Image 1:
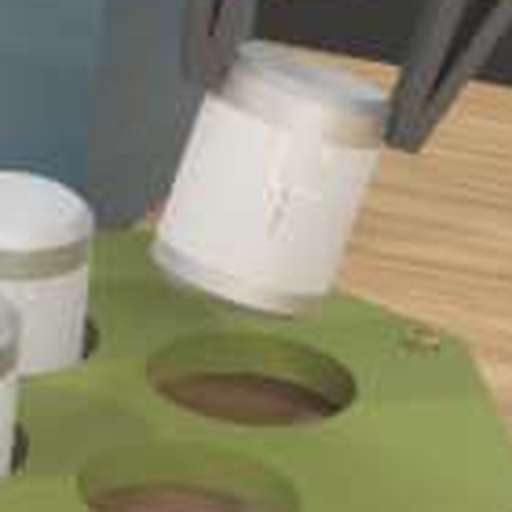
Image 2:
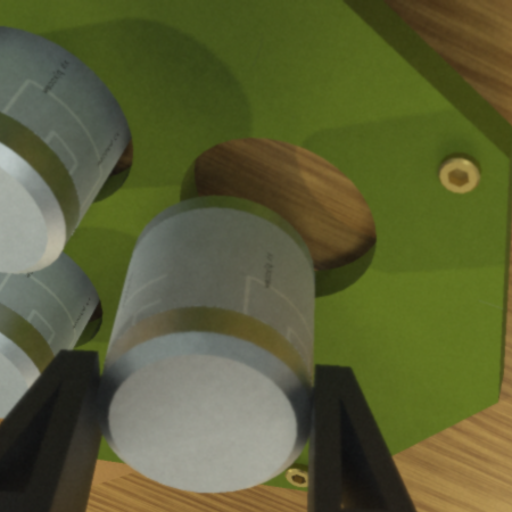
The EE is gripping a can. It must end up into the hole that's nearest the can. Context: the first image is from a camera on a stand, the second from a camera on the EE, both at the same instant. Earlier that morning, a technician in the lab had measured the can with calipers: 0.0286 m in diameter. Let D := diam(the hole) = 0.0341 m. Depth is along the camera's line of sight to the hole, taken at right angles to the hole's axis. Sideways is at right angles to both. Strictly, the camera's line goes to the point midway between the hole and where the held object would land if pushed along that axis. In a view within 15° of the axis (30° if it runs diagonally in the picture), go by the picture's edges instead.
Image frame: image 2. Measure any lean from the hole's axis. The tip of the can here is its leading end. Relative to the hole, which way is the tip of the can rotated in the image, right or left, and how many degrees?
Left, 10 degrees

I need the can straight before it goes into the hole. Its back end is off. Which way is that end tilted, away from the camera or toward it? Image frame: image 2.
Toward the camera.

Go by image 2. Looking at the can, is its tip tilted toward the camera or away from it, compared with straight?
away

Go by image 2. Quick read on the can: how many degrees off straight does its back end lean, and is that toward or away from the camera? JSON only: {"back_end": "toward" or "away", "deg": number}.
{"back_end": "toward", "deg": 14}

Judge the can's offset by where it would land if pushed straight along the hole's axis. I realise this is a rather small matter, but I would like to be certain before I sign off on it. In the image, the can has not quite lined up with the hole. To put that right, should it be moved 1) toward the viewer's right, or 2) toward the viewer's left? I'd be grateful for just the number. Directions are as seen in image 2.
1

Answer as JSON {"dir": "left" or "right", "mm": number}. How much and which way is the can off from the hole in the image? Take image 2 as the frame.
{"dir": "left", "mm": 4.8}

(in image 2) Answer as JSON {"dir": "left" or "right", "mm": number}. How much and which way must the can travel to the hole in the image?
{"dir": "right", "mm": 4.8}
